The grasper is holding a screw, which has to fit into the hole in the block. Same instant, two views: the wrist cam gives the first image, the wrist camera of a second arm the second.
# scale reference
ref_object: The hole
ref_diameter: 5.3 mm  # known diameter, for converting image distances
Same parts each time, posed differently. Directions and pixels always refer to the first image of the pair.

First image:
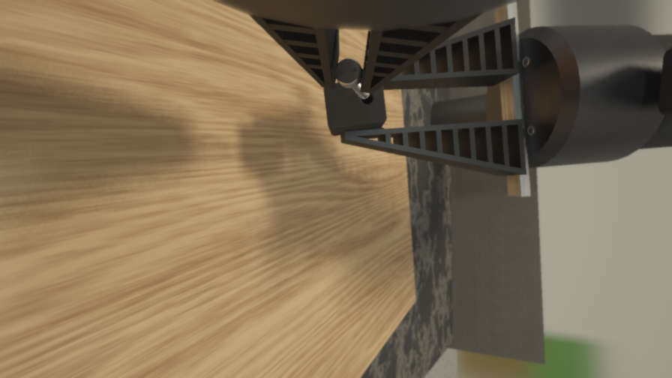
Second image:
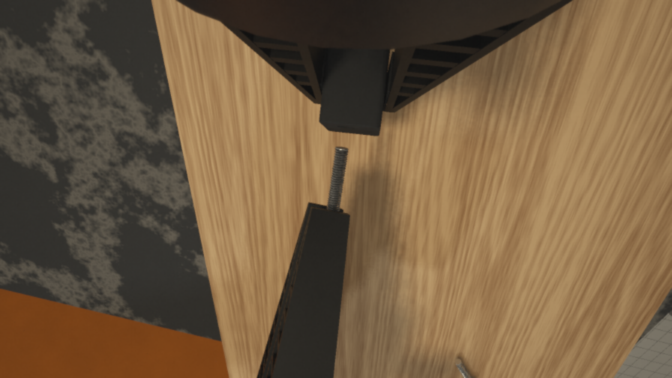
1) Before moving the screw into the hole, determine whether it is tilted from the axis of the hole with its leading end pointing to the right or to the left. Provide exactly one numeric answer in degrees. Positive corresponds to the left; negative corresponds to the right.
-13
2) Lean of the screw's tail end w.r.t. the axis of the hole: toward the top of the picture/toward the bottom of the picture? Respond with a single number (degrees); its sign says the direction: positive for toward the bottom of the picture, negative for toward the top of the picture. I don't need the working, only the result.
-1
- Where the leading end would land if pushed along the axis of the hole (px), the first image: (363, 97)
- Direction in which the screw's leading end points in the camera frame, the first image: [0.26, 0.00, 0.96]

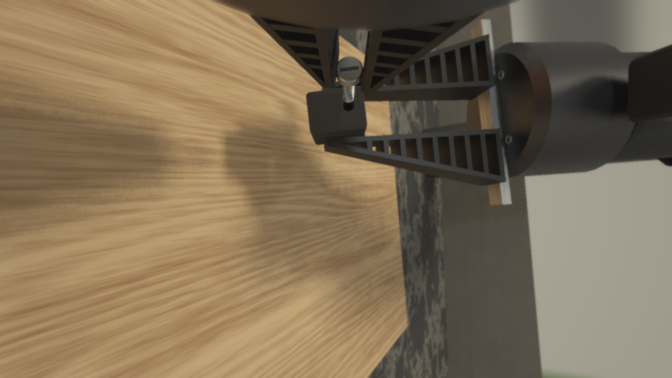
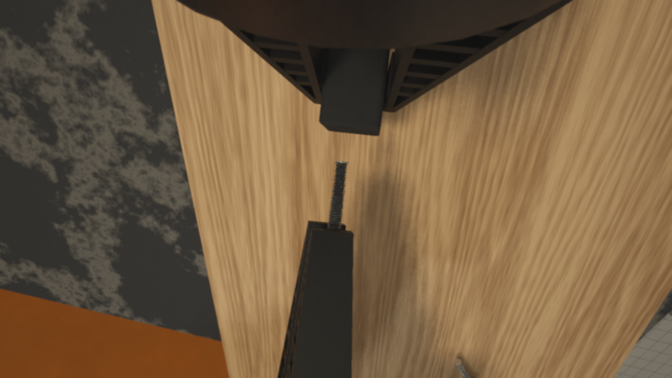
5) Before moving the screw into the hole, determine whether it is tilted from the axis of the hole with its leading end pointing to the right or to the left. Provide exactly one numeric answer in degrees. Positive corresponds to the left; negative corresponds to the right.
0
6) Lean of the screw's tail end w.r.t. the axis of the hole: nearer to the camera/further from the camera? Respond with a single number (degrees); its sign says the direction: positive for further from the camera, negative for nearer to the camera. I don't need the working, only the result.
0
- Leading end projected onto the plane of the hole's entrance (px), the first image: (348, 105)
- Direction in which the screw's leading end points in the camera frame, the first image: [0.02, 0.07, 1.00]

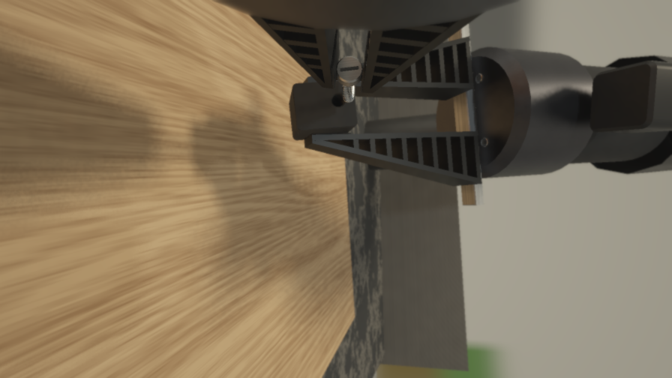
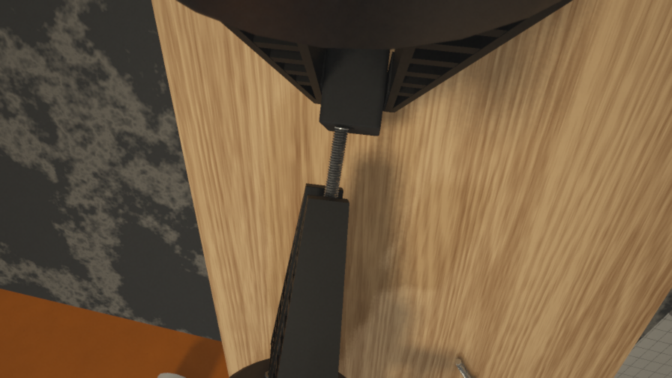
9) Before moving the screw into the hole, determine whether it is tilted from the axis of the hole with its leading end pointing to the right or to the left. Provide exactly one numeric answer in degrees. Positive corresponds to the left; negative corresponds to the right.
-12
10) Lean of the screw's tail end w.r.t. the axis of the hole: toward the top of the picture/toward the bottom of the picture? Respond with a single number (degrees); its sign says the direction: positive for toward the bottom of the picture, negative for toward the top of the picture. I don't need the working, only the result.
-2
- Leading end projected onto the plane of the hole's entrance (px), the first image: (348, 97)
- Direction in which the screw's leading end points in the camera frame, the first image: [0.02, 0.07, 1.00]
